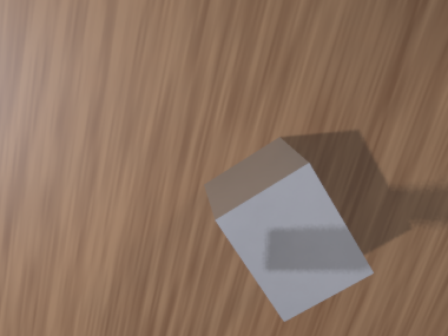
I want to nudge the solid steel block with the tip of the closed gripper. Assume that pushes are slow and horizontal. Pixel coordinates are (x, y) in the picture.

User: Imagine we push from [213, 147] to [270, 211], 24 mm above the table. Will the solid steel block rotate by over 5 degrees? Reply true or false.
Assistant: false
